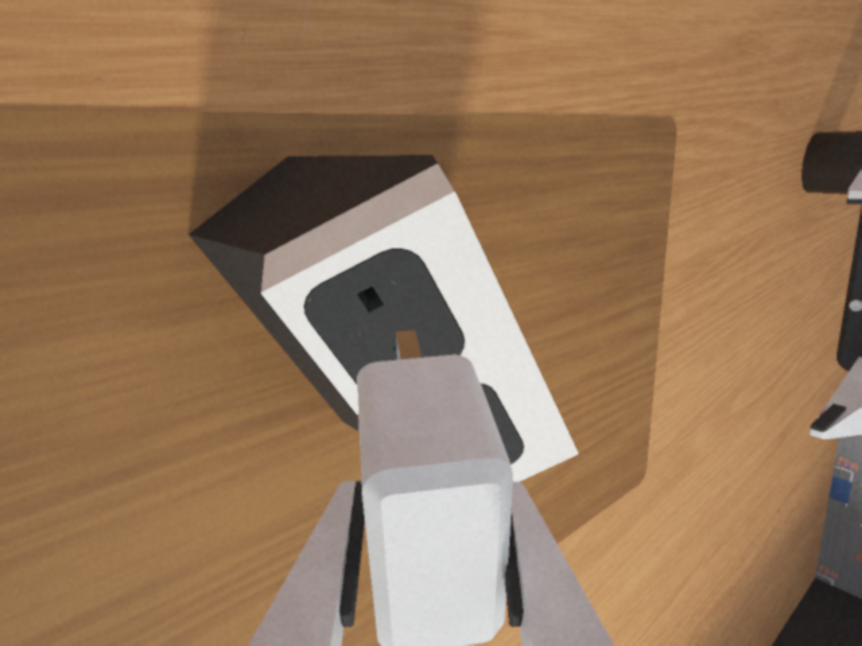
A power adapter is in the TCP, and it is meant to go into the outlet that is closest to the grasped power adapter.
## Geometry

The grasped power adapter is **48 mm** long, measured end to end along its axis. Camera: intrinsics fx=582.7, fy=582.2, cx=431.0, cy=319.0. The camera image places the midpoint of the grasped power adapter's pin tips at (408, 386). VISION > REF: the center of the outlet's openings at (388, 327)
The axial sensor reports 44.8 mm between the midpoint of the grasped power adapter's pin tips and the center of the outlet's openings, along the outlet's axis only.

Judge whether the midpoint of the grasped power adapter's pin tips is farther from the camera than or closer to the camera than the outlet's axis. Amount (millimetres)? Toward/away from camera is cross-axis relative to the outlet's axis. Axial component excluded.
Closer, 14.9 mm
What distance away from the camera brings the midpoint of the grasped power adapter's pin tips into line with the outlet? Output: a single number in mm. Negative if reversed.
+14.9
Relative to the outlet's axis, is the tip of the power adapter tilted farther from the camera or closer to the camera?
Farther
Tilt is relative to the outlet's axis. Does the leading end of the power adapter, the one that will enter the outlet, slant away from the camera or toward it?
away
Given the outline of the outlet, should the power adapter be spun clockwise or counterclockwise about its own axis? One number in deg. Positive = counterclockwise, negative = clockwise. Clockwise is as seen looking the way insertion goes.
+25
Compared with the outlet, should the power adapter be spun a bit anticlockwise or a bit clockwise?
anticlockwise
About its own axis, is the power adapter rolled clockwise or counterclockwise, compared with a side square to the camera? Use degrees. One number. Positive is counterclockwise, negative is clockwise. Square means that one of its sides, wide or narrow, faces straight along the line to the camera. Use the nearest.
-6
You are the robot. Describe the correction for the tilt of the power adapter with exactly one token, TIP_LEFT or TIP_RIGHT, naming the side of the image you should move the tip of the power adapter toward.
TIP_LEFT
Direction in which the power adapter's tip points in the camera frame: [-0.14, -0.47, 0.87]
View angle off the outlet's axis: 35 degrees
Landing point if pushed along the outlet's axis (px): (382, 283)
